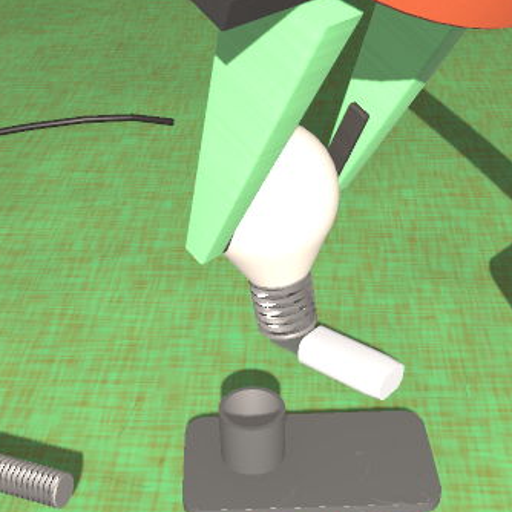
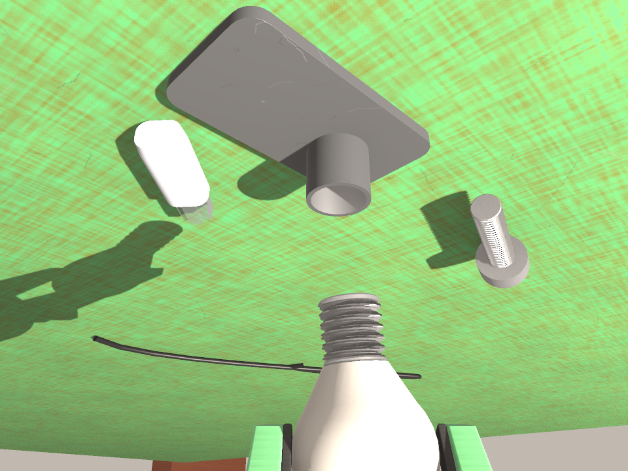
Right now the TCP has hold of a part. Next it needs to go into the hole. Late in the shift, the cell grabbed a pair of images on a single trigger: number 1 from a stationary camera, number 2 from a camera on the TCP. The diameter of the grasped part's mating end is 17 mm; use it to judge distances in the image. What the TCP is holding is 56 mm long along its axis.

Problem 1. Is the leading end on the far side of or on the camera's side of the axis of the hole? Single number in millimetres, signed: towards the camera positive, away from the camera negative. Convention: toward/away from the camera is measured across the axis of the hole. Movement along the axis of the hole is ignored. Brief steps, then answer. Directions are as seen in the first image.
The first image: leading end at (287, 323), hole at (251, 407)
The second image: leading end at (348, 300), hole at (338, 200)
Let g be the gap along the axis, d the offset away from the first image's camera, and s the offset to the right in the first image
s ≈ 10.7 mm
In the first image it looks 22.8 mm out along the axis: 0.76 g + 0.65 d - 0.02 s = 22.8
In the second image it looks 2.0 mm across the axis (right is positive): -0.76 d - 0.65 s = 2.0
Solving: g = 40.4 mm, d = -11.8 mm
=> +11.8
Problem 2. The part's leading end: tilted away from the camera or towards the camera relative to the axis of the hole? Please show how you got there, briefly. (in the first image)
Leading end at (287, 323)
30 mm back along its center line: (271, 224)
If it were straight, that would be at (288, 225)
The difference has a component of 1.8 px away from the camera
At about 1.96 px/mm, that's 1.8 / 1.96 = 0.9 mm
Its rear end leans asin(0.9 / 30) = 2° that way, so its leading end points towards the camera
=> towards
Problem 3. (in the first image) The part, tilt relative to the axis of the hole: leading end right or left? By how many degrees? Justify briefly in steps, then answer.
Leading end at (287, 323)
30 mm back along its center line: (271, 224)
If it were straight, that would be at (288, 225)
The difference has a component of 17.1 px left
At about 3.99 px/mm, that's 17.1 / 3.99 = 4.3 mm
Its rear end leans asin(4.3 / 30) = 8° that way, so its leading end points right
=> right, 8°
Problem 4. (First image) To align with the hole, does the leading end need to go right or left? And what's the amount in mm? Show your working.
Leading end at (287, 323), hole at (251, 407)
Gap along the axis ≈ 40.7 mm
Pushed straight in, it lands at (286, 432)
Its miss has a component of 34.4 px right
Scale that way ≈ 3.21 px/mm
Offset = 34.4 / 3.21 = 10.7 mm
=> left, 10.7 mm
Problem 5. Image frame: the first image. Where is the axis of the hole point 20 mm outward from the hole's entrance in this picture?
(250, 357)
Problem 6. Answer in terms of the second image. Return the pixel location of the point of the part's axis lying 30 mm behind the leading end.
(360, 418)
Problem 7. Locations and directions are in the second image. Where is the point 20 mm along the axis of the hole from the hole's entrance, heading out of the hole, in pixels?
(340, 255)
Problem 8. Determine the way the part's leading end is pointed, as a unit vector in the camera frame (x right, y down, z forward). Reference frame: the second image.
[-0.08, -0.94, 0.34]
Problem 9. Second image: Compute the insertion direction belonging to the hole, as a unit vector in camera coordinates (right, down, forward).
[0.00, -0.89, 0.46]
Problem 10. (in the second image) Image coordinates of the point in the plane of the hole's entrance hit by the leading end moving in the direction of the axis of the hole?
(344, 173)
